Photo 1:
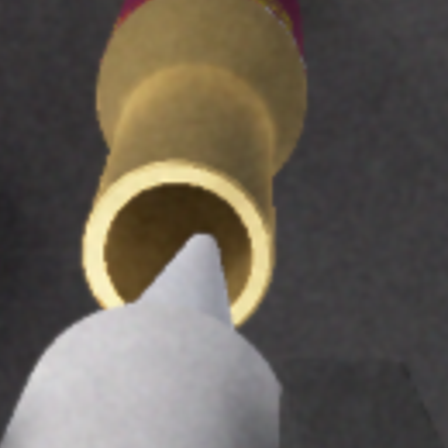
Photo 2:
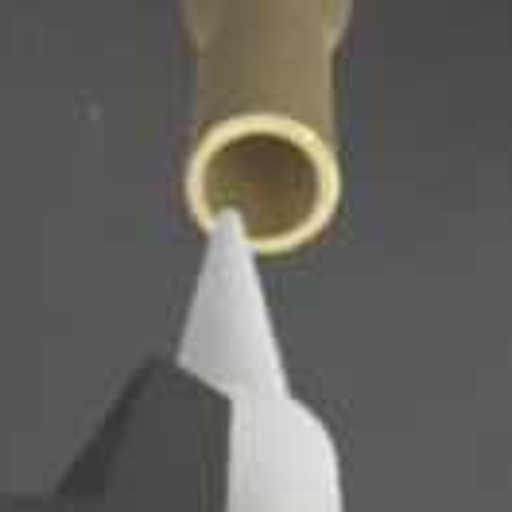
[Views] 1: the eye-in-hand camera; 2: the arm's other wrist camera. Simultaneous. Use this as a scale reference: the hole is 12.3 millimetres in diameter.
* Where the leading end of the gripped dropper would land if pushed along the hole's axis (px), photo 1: [205, 227]
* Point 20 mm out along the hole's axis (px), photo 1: [166, 333]
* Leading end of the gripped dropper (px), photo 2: [228, 220]
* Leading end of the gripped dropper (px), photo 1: [202, 248]
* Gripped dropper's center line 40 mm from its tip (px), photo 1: [155, 433]
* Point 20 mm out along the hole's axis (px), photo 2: [257, 282]
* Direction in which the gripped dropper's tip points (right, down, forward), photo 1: [0.14, -0.09, 0.99]

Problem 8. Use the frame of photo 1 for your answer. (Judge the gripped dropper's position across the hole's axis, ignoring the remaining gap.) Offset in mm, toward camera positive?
2.6 mm
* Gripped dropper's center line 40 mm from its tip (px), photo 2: [228, 469]
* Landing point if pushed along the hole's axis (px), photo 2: [230, 193]
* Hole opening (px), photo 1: [178, 255]
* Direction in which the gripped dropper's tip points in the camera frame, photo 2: [0.02, -0.38, 0.93]
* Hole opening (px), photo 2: [260, 186]

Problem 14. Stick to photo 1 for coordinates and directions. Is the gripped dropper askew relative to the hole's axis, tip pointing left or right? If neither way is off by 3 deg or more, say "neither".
neither

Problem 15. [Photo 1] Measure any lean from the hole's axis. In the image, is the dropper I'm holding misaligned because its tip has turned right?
Yes

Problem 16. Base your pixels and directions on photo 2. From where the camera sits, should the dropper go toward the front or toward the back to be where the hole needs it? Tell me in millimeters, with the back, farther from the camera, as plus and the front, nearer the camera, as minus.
-1.0 mm

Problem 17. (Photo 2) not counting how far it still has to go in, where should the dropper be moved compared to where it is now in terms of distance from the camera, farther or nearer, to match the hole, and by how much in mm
nearer, 1.0 mm

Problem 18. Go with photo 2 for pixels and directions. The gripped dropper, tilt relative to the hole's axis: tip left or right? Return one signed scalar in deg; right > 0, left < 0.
-2

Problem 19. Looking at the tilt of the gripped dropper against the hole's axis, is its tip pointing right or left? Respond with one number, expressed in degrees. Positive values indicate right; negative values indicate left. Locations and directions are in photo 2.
-2
